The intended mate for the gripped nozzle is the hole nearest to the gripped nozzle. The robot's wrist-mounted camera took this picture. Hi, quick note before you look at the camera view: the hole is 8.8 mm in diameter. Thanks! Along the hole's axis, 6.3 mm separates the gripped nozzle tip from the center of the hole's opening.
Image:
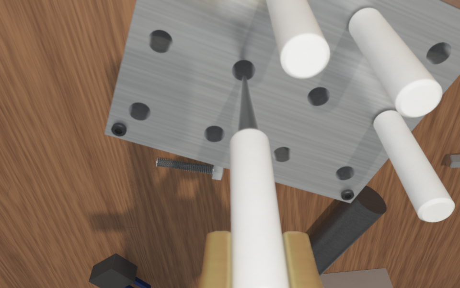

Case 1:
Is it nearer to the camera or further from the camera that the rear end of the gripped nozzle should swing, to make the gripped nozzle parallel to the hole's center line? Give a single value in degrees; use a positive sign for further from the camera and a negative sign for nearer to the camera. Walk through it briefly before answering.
If it were straight, the gripped nozzle would be seen about 29° from end-on
It's seen about 30° from end-on
Its rear end leans 30 - 29 = 1° further from the camera, so its tip points nearer to the camera
Answer: -1

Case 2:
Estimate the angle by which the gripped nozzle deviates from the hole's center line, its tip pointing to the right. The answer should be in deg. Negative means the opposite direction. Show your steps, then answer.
Tip at (244, 77)
50 mm back along its center line: (251, 172)
If it were straight, that would be at (252, 172)
The difference has a component of 0.5 px to the left
At about 3.82 px/mm, that's 0.5 / 3.82 = 0.1 mm
Its rear end leans asin(0.1 / 50) = 0° that way
Answer: 0
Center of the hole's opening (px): (243, 70)
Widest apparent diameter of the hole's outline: 23 px
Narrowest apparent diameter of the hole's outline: 21 px
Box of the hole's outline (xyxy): [231, 59, 255, 80]
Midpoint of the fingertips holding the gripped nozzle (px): (256, 240)
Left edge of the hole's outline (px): (231, 71)
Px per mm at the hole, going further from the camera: 2.4
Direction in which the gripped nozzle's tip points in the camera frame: [-0.01, -0.63, 0.78]
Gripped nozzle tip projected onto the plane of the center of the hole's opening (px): (243, 68)
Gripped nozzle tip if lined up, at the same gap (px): (244, 78)
